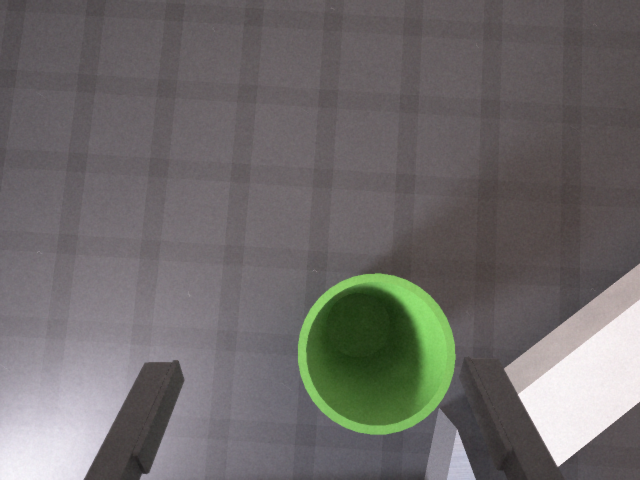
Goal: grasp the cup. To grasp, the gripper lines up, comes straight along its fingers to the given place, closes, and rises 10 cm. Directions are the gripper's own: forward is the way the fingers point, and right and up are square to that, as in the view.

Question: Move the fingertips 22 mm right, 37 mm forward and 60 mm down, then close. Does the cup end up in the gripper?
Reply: No

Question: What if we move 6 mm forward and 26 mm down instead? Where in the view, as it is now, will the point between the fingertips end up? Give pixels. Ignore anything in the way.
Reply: [321, 401]
